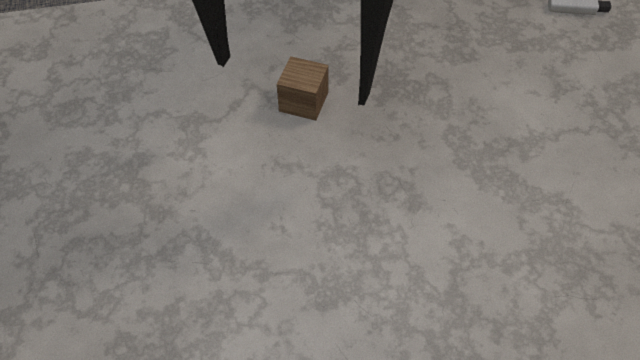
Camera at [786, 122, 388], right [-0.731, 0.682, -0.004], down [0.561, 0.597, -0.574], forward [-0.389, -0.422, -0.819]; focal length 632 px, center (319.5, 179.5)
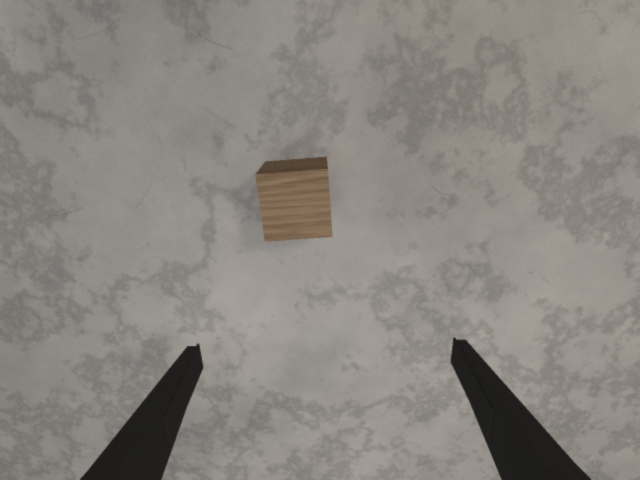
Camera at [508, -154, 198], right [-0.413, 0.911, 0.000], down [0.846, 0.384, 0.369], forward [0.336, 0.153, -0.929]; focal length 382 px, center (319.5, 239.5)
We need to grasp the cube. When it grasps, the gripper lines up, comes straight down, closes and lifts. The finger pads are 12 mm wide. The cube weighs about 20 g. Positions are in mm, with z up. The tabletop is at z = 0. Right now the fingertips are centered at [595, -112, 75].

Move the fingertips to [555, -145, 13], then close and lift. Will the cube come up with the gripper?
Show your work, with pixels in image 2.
Open fingertips: [200, 192] and [397, 187]
Their height above the table: 13 mm
Way in: clear.
The fingers overlap it by 19 mm from their tips.
Width at the pads: 32 mm
Once gripped, the pads press on it head-on.
Weight: about 20 g
Center of mass: [297, 197], 3 mm horizontally from the middle of where it's gripped
The pads can hold that.
Answer: Yes.

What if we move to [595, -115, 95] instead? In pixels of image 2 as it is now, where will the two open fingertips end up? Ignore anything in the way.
[176, 389] and [462, 383]

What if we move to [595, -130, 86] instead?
[145, 358] and [418, 352]
